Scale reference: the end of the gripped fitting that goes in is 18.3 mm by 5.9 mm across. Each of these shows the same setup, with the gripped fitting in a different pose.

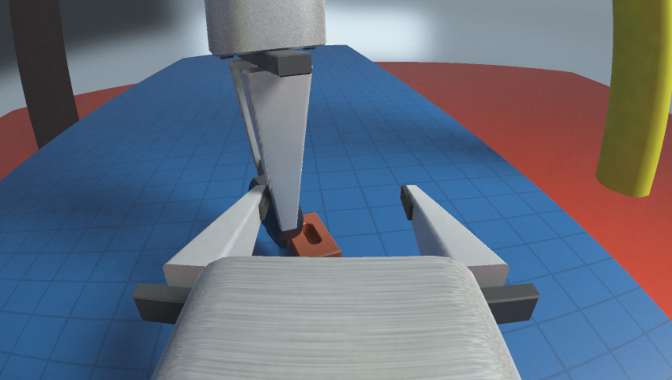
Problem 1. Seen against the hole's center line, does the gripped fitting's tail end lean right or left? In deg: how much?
1° right

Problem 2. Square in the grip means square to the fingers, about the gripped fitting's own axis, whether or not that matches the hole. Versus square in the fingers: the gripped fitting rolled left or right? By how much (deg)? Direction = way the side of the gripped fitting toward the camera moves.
14° right

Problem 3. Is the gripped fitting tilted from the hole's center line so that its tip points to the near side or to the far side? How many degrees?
5° to the far side

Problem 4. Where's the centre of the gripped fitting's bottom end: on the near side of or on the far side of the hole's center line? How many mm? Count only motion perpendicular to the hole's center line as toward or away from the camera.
2.8 mm to the near side

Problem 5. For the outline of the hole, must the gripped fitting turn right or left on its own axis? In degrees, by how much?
14° left

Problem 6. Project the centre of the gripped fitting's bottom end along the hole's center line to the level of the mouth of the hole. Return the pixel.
(278, 239)

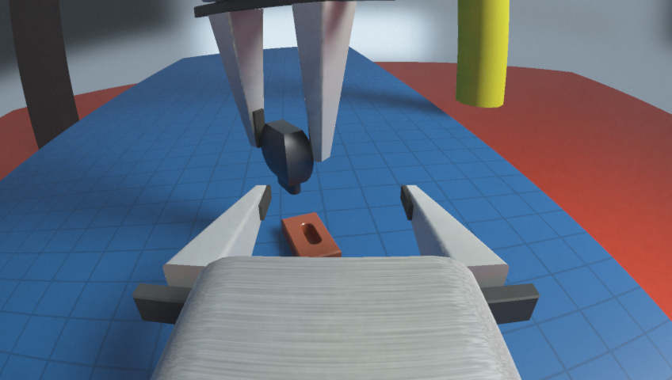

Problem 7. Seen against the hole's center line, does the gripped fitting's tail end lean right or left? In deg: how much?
1° left

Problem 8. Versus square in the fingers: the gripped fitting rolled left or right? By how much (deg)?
24° left

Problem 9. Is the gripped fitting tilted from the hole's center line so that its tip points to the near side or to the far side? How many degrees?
1° to the near side

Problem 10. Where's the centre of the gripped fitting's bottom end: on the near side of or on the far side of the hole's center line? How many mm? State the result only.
7.4 mm to the far side

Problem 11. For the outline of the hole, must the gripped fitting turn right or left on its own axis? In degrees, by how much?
11° left

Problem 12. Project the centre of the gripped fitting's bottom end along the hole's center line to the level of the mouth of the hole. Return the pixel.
(293, 226)

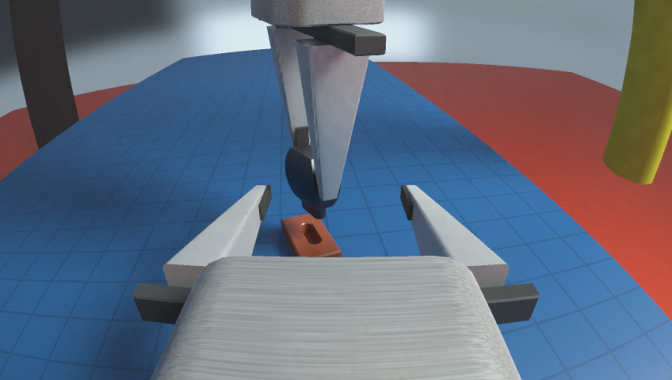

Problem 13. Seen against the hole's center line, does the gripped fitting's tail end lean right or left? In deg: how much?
1° left

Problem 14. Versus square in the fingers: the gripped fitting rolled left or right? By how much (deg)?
10° right

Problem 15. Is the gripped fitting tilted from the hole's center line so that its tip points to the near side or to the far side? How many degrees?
4° to the near side

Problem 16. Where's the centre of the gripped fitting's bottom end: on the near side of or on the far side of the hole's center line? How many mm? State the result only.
0.9 mm to the far side

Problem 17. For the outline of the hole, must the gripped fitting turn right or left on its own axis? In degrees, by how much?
10° left

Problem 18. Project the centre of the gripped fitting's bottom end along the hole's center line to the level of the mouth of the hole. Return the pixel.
(315, 231)

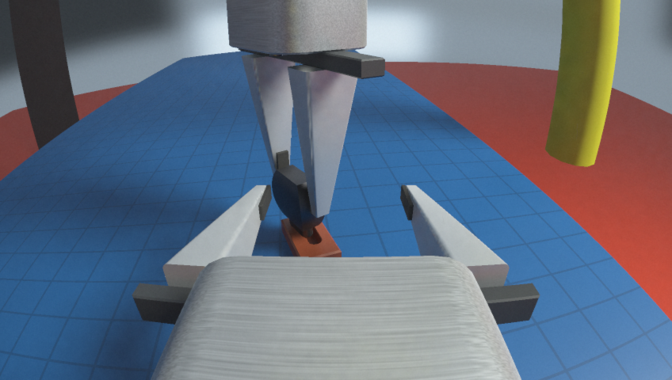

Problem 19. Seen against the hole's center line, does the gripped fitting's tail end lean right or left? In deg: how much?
2° left

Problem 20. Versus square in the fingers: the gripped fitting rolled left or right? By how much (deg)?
0°

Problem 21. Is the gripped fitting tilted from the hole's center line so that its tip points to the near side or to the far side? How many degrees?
0°

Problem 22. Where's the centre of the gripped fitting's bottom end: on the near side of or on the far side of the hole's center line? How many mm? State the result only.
3.8 mm to the far side

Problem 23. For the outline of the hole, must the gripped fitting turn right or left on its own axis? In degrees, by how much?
13° left

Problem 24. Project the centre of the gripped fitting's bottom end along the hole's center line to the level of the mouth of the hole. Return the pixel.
(301, 229)
